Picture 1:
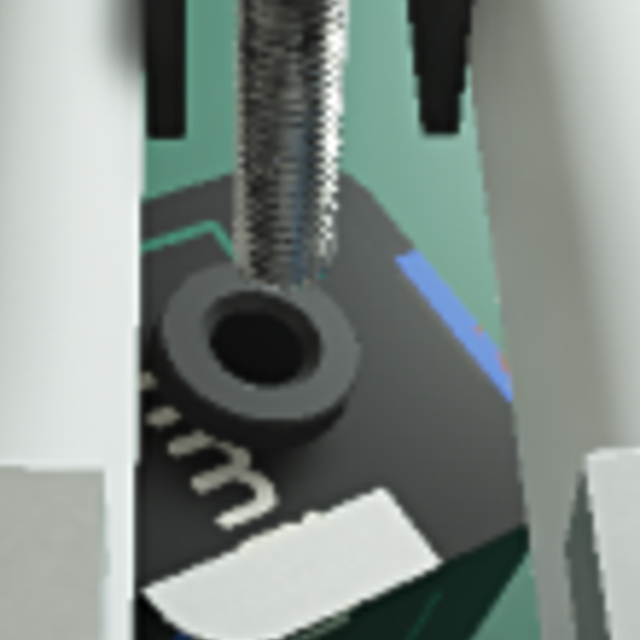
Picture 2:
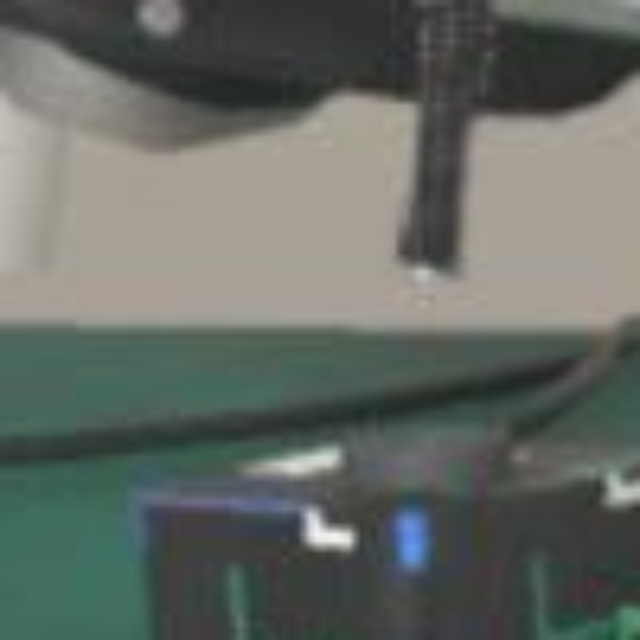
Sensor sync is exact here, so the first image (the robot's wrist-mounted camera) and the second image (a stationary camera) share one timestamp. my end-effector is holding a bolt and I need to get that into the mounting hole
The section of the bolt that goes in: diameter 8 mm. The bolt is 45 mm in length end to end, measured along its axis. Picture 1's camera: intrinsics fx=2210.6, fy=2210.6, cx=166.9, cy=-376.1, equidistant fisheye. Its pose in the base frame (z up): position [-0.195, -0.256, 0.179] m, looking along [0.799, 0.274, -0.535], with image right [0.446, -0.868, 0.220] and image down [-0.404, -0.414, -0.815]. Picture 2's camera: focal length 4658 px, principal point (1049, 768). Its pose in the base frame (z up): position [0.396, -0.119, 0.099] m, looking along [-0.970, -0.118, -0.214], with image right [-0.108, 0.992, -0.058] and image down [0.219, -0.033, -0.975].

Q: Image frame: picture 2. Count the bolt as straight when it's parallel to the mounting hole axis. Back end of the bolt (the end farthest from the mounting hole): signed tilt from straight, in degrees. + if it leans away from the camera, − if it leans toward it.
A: 4°
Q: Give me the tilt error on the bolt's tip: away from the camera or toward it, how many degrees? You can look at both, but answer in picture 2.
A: Toward the camera, 4°
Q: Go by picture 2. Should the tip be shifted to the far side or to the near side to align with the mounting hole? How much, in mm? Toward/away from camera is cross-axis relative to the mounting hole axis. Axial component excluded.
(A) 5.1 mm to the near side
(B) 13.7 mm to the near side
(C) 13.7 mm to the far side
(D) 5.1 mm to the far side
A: A
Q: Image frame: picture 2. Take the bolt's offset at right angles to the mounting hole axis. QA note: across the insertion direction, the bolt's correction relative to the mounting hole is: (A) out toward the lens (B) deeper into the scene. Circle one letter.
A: A
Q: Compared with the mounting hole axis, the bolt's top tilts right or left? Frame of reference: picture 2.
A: right
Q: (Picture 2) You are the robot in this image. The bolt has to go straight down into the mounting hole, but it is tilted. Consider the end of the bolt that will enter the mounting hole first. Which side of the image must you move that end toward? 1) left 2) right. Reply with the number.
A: 2
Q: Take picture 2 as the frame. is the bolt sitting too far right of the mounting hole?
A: yes
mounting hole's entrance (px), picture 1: (261, 339)
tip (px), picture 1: (283, 256)
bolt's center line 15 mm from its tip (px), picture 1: (288, 127)
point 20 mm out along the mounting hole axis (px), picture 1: (324, 187)
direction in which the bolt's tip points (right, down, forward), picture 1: [0.01, 0.83, 0.56]
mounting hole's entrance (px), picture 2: (425, 436)
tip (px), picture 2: (426, 272)
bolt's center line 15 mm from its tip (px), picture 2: (446, 128)
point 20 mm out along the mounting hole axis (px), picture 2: (408, 243)
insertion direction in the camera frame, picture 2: [0.06, 0.98, 0.21]
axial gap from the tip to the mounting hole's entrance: 16.4 mm
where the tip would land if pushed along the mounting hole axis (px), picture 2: (439, 429)
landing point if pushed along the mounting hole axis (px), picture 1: (233, 378)
